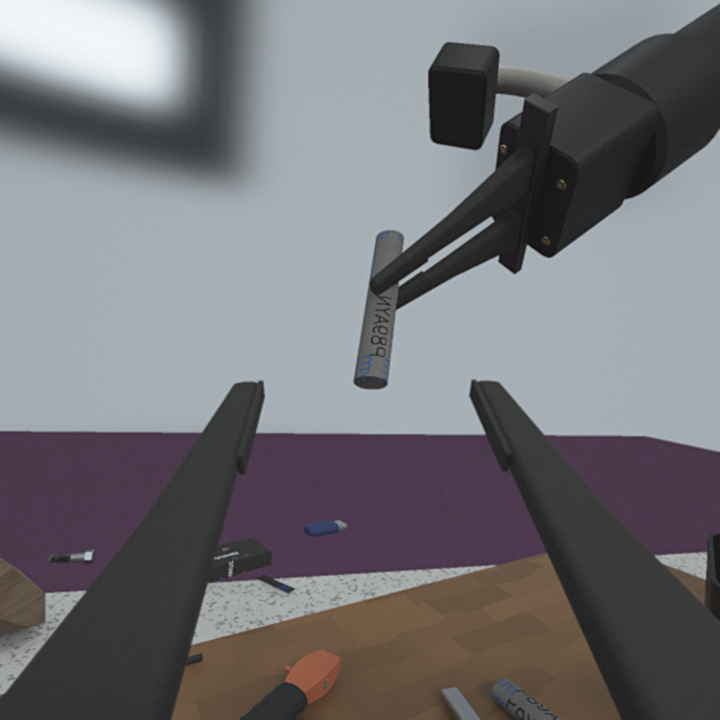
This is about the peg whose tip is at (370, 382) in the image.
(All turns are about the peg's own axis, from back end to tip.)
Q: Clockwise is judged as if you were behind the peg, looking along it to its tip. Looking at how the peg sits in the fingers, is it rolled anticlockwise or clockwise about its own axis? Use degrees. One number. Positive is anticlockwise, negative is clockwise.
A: -5
